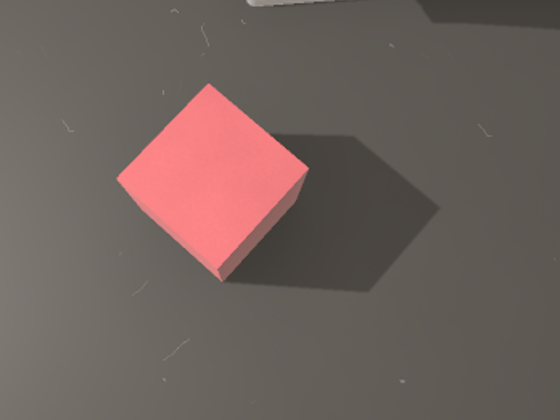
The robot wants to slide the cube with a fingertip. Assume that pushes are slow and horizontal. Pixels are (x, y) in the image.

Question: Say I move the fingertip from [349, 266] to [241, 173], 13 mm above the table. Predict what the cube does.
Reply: It slides, and turns counterclockwise by about 40° (seen from above).
